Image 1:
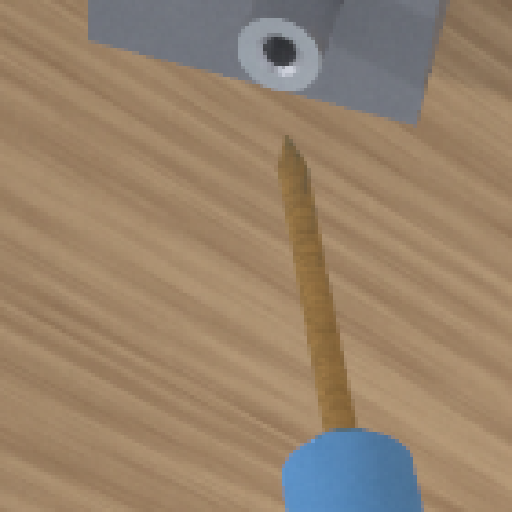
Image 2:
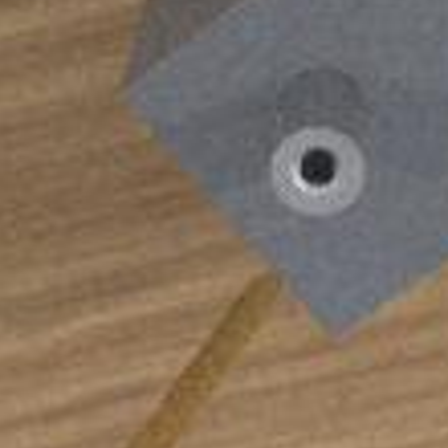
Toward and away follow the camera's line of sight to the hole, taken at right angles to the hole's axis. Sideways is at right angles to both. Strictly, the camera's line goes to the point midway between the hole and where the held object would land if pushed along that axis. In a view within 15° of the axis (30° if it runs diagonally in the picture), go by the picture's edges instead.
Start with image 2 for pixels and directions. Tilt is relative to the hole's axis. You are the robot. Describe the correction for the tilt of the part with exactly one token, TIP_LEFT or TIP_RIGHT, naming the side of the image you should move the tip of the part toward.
TIP_LEFT

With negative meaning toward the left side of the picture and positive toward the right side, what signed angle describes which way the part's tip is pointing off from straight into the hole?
+18°

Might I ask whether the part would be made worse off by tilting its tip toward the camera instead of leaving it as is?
Yes

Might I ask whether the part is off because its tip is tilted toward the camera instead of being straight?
Yes

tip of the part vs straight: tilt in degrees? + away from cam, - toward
-7°

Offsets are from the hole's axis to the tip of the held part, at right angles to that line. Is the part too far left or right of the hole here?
left

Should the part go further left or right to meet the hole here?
right

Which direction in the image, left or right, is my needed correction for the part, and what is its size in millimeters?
Right, 2.2 mm

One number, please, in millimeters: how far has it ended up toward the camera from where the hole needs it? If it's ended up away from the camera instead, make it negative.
-2.3 mm

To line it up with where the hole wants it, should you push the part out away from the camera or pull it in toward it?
Pull in

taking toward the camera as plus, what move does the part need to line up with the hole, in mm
+2.3 mm
